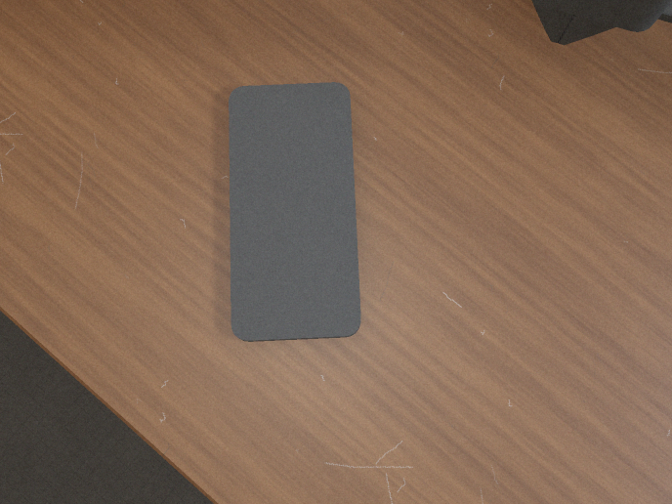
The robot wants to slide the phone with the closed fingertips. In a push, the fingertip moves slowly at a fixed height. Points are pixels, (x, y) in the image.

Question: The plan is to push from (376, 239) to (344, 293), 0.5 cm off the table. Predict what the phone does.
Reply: It slides, and turns clockwise by about 10° (seen from above).
